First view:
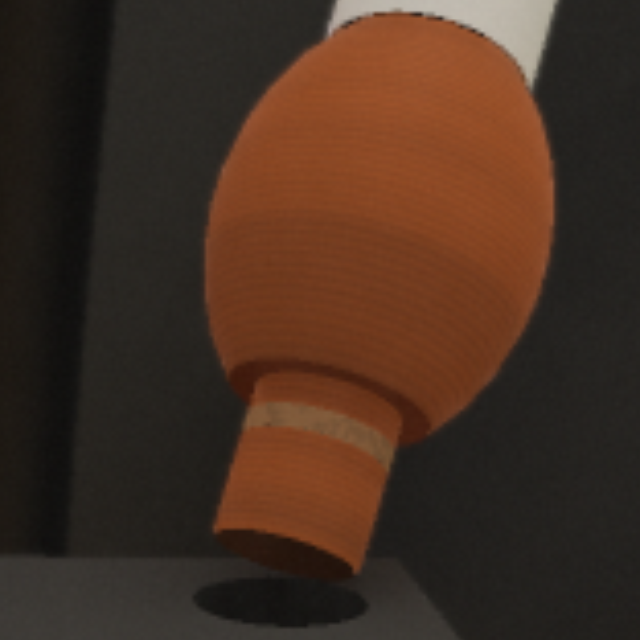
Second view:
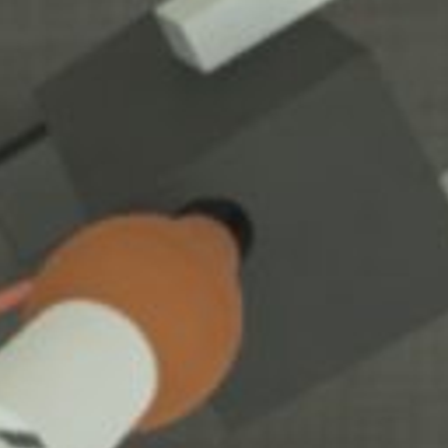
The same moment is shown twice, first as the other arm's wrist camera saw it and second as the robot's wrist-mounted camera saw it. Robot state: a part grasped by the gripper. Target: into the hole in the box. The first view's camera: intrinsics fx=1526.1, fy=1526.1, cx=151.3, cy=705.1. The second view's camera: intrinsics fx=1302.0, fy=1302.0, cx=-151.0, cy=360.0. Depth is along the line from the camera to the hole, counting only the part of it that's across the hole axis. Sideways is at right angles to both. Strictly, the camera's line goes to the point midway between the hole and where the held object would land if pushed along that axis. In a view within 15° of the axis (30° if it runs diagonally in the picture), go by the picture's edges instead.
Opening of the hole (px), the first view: [280, 600]
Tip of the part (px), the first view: [284, 555]
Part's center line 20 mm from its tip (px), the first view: [373, 251]
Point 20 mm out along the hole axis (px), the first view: [297, 252]
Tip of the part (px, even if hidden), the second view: [199, 253]
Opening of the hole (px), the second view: [207, 240]
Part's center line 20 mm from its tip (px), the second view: [134, 319]
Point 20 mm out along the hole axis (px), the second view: [254, 313]
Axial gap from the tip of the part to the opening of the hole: 2.4 mm
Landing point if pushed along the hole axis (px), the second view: [194, 245]
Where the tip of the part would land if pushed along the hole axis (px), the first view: [282, 593]

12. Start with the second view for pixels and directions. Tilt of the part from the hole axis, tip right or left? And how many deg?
Right, 26°

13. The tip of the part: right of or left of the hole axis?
Left

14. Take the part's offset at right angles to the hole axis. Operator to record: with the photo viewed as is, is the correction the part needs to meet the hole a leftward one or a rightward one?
Rightward
